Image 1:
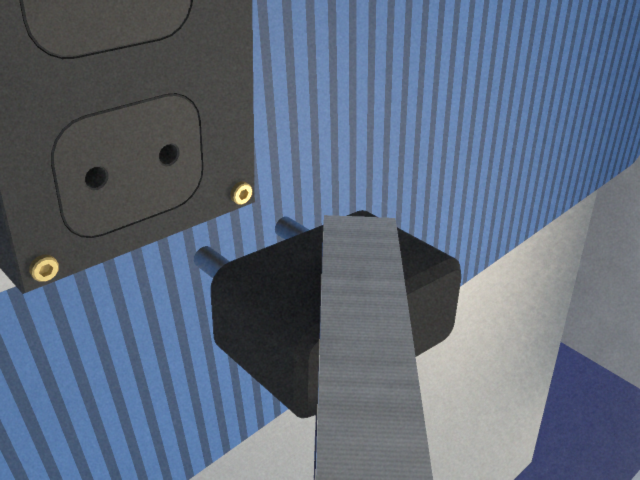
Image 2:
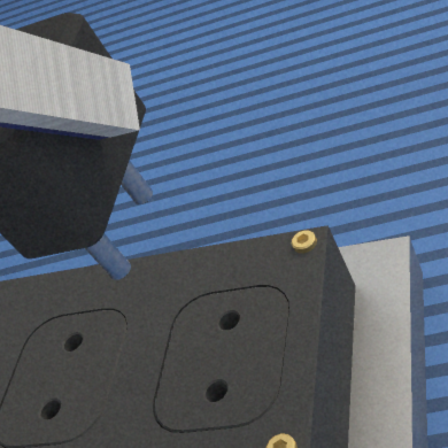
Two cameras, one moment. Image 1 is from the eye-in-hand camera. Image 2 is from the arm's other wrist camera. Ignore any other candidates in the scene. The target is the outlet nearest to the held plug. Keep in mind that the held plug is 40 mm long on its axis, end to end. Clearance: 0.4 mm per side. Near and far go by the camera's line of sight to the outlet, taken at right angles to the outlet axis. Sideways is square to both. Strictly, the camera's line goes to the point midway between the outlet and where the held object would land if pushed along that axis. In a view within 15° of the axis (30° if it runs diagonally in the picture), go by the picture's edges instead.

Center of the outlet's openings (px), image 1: (133, 166)
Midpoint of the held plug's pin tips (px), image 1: (243, 239)
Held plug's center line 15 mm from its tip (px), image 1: (290, 272)
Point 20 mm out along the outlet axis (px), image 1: (181, 200)
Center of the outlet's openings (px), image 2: (222, 354)
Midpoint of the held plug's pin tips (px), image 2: (133, 233)
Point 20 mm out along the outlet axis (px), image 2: (186, 301)
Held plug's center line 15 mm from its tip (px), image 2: (92, 182)
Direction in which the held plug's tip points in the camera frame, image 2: [0.39, 0.66, 0.64]
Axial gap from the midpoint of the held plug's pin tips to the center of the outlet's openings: 42 mm
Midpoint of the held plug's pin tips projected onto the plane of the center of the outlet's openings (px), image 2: (217, 354)
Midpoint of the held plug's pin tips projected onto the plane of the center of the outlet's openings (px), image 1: (133, 161)
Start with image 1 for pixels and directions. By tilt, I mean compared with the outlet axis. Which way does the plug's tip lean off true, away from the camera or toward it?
Away
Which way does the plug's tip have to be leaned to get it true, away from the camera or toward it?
Toward
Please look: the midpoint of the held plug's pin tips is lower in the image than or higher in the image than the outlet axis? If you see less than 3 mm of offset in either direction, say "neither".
neither
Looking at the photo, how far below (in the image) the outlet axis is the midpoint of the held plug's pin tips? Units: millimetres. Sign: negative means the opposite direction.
-1
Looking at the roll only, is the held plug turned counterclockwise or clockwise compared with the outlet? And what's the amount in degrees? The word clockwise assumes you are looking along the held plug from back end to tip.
1° clockwise
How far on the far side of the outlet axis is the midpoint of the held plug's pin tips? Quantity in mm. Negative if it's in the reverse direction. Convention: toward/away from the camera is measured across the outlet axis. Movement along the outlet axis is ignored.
-1
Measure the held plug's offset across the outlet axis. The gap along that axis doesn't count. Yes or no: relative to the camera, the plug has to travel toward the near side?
No
